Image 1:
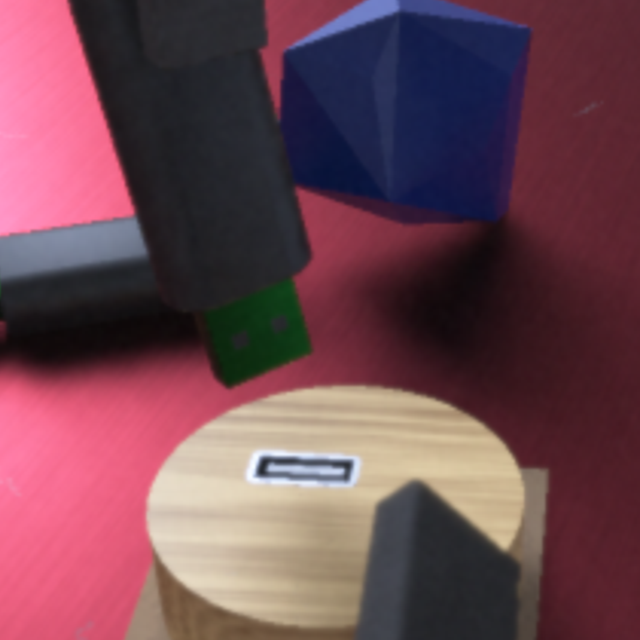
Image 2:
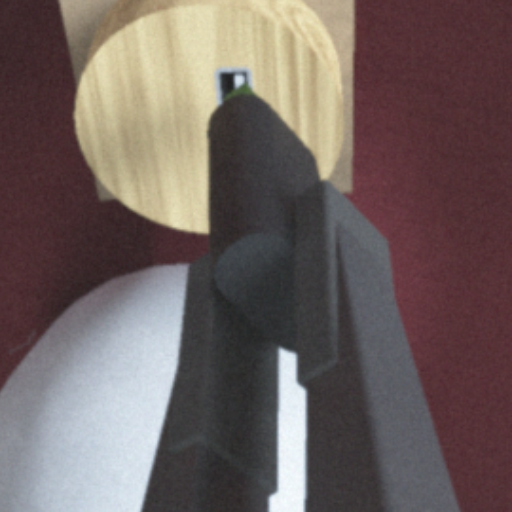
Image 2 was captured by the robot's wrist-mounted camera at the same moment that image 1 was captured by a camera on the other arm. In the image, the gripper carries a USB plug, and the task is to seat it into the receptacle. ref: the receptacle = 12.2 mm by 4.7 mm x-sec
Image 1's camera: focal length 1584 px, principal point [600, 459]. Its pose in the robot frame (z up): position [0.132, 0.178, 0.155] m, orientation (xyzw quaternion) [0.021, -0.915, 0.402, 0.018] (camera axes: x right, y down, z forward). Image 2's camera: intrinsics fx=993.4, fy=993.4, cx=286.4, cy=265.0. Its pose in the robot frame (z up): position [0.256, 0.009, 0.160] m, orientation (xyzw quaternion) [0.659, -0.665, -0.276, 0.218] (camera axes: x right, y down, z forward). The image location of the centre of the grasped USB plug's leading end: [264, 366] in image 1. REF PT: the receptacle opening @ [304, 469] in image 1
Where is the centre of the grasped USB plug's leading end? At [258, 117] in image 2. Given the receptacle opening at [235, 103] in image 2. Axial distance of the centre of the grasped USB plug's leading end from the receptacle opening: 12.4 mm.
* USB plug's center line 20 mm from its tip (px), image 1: [221, 219]
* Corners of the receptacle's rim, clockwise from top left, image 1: [259, 455], [355, 460], [349, 483], [252, 478]
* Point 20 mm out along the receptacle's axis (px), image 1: [293, 337]
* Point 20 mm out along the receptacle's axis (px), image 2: [230, 171]
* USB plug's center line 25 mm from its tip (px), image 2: [268, 185]
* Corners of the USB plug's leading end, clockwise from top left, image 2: [222, 98], [244, 80], [294, 135], [272, 152]
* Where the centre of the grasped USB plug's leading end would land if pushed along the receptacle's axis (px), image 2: [260, 76]
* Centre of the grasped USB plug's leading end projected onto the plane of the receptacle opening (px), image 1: [271, 445]
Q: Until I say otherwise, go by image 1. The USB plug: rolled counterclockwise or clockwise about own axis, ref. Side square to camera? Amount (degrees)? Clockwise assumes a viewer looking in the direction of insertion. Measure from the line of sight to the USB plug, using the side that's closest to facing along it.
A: 18° counterclockwise
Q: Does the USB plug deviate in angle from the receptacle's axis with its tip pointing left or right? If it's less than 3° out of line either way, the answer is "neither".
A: Right
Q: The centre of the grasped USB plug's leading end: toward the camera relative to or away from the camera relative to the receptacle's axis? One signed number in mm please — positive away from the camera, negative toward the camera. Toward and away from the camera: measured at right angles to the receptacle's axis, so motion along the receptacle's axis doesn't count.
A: 5.5
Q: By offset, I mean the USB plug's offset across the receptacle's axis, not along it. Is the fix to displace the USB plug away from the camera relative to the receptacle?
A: No
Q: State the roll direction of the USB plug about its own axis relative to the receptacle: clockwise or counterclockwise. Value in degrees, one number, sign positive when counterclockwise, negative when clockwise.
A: 37
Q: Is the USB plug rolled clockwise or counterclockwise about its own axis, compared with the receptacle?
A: Counterclockwise
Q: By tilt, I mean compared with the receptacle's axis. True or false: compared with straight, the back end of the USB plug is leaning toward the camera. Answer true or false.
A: false
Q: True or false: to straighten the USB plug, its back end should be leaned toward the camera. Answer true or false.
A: true
